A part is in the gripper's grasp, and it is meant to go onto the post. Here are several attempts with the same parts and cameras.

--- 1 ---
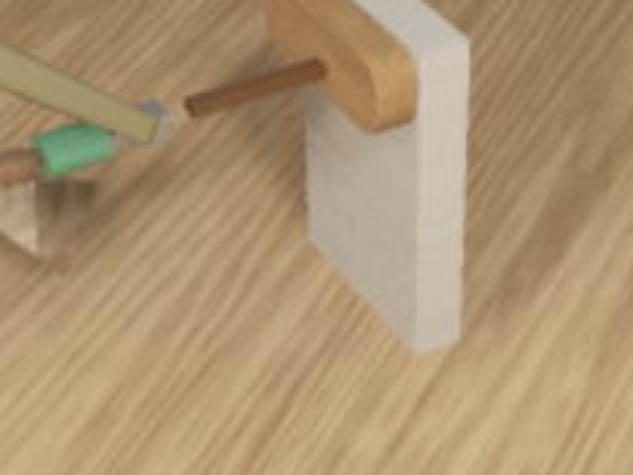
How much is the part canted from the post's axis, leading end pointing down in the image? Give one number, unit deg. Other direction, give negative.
0

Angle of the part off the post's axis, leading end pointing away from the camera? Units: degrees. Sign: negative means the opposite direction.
0
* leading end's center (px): (164, 119)
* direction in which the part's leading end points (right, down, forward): [0.91, -0.33, 0.24]

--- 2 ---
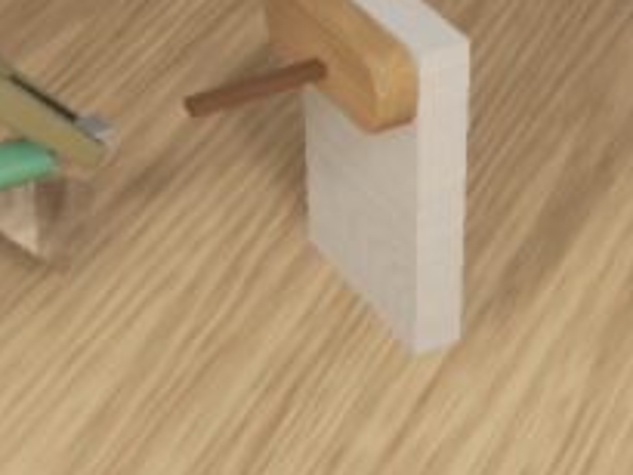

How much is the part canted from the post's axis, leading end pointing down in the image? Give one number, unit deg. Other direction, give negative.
0

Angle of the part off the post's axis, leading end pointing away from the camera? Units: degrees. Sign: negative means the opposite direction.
0
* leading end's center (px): (106, 133)
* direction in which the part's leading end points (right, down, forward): [0.91, -0.33, 0.24]

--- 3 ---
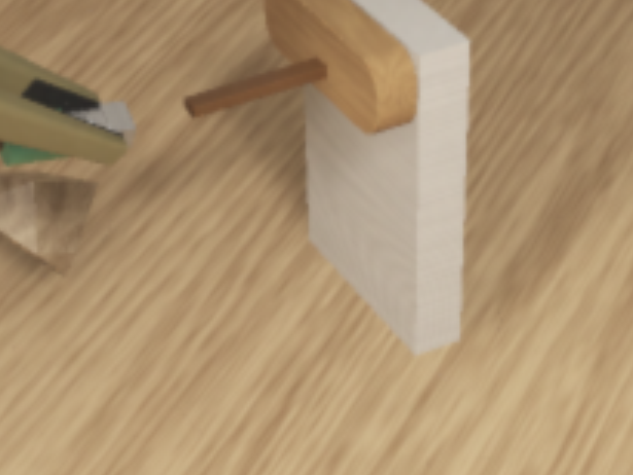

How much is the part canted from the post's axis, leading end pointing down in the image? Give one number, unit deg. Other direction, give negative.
+9

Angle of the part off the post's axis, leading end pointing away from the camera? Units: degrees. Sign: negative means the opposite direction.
+5
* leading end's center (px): (127, 124)
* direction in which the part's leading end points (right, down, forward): [0.92, -0.20, 0.35]

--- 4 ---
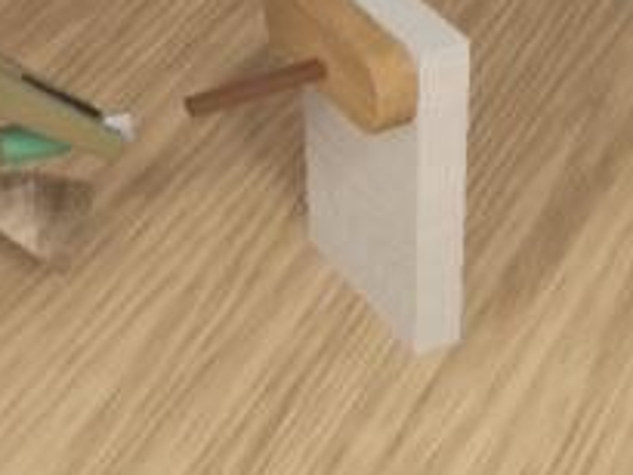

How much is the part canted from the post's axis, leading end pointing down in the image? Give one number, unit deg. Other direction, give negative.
+8
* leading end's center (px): (126, 126)
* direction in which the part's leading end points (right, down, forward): [0.94, -0.20, 0.26]

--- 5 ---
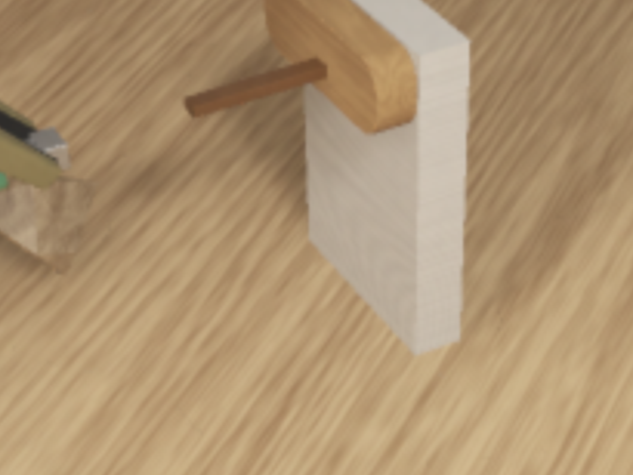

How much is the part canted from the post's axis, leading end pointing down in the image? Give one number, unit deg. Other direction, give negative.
0

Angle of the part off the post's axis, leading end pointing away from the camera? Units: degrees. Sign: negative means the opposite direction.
0
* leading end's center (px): (61, 147)
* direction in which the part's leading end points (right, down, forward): [0.91, -0.34, 0.24]

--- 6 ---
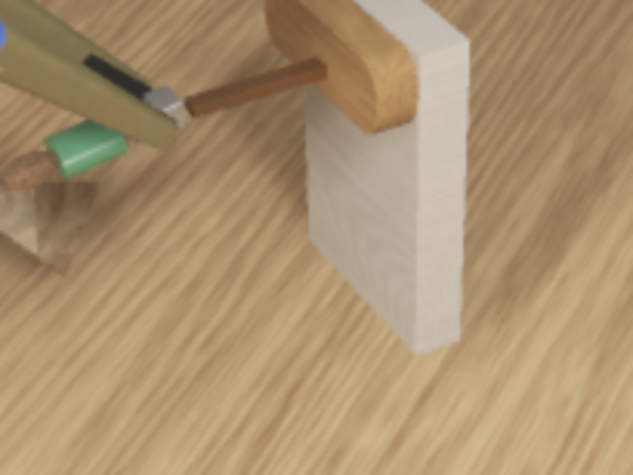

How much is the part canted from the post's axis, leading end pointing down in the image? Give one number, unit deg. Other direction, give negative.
-7

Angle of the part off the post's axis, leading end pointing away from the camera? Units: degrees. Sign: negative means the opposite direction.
-4
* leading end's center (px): (177, 104)
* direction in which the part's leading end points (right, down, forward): [0.89, -0.43, 0.14]
